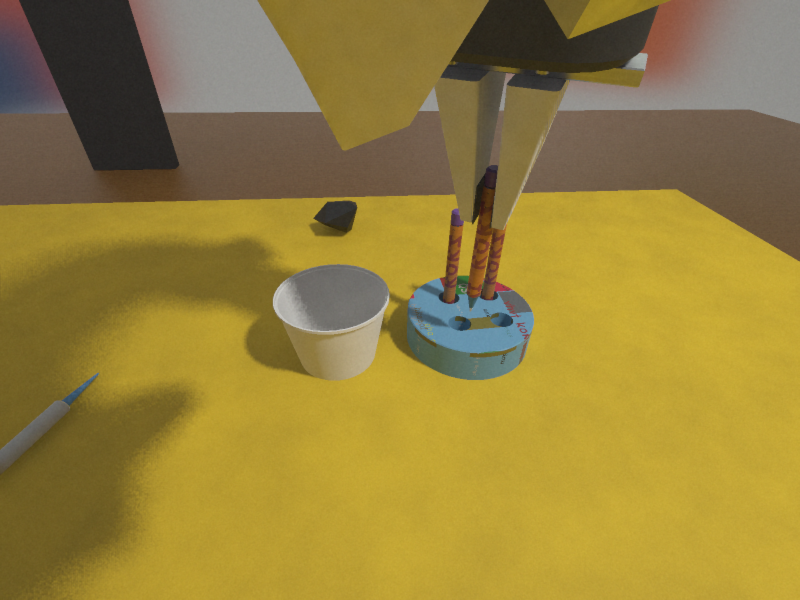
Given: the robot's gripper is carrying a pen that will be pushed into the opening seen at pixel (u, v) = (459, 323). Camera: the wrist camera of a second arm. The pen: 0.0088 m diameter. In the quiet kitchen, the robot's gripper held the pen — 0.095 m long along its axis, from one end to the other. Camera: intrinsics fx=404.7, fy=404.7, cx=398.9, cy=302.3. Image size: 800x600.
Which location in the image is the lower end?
(470, 311)
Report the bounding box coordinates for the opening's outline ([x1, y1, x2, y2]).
[448, 316, 471, 330]
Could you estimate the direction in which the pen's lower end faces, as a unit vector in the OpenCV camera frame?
[-0.02, 0.76, 0.65]
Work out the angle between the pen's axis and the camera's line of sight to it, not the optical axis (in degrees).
50 degrees
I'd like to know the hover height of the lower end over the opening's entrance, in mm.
20.4 mm
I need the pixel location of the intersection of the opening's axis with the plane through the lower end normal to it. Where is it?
(462, 300)
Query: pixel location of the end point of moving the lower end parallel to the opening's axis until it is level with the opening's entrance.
(466, 334)
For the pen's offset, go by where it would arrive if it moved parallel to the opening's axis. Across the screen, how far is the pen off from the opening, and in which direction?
5.9 mm to the right
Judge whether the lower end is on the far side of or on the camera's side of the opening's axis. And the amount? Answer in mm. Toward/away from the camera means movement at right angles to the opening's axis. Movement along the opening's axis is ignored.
camera's side, 11.2 mm
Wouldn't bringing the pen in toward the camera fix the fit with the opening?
No
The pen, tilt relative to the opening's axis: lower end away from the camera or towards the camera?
away
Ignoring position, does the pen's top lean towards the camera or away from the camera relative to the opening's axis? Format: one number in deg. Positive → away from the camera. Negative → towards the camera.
-3
